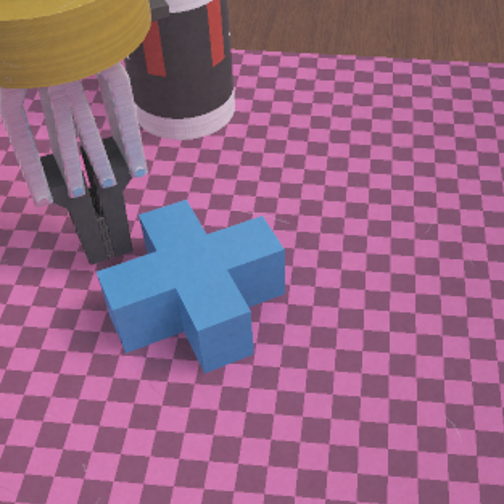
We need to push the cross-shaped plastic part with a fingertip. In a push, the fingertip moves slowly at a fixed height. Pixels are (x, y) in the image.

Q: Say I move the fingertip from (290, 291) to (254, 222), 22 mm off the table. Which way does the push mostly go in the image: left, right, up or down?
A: up

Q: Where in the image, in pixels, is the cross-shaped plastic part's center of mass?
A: (195, 283)

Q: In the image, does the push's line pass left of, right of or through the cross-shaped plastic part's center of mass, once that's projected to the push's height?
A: Right of it

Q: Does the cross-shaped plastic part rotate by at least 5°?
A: Yes.
